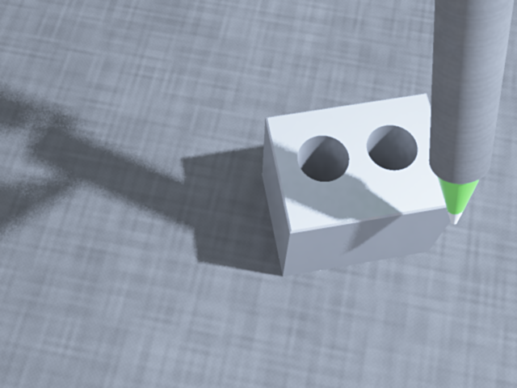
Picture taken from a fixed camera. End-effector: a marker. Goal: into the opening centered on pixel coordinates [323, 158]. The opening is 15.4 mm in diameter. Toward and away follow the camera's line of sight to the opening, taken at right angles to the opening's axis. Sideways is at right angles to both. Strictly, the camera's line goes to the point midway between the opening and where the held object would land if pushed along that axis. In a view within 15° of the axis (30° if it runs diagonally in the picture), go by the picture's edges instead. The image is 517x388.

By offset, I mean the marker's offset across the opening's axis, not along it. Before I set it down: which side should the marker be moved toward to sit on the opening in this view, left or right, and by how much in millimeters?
Left, 40.5 millimeters

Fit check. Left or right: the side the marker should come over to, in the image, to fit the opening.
Left

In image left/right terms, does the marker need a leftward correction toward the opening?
Yes

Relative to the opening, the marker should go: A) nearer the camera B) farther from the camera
B

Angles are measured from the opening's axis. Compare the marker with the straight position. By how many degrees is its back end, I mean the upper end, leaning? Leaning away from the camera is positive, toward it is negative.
+9°

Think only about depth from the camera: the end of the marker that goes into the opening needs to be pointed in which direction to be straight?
Away from the camera

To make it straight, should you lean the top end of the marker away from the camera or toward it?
toward

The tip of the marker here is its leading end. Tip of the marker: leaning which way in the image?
Right

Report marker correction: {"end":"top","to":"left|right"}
{"end":"top","to":"right"}

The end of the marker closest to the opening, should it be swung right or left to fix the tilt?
It should be swung left.
